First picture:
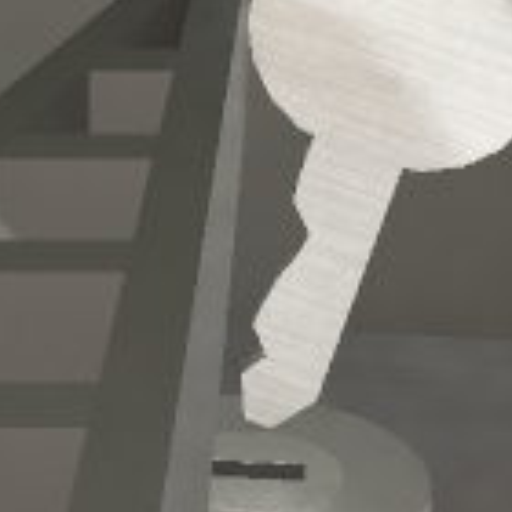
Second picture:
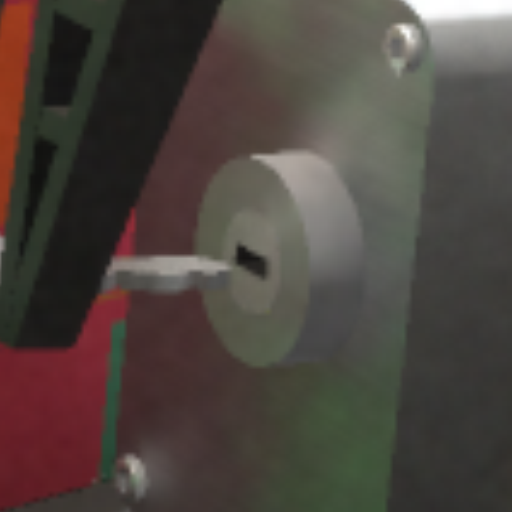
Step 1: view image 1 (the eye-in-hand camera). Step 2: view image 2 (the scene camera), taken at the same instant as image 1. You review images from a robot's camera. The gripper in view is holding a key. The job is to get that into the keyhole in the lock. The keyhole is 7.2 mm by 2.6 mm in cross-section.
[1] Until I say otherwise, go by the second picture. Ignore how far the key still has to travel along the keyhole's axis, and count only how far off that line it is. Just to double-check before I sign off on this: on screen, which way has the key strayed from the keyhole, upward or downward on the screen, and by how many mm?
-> Downward, 1.3 mm
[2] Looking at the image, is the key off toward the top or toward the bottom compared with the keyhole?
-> It's off toward the bottom of the image.
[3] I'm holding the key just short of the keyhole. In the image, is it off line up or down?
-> down
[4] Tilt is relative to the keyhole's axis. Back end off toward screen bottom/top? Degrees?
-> Toward screen top, 5°
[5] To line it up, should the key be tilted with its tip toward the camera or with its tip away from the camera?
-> Tilt it 15° with its tip away from the camera.
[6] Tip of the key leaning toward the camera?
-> Yes
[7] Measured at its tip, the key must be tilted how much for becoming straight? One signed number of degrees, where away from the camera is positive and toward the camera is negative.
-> +15°
